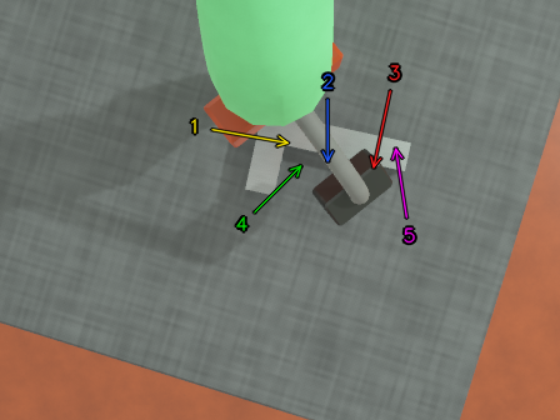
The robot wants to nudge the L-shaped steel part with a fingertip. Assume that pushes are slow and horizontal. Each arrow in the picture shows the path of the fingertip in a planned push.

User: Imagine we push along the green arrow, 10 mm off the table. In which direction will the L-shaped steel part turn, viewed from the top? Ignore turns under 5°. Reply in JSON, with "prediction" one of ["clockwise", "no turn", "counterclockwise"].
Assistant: {"prediction": "no turn"}
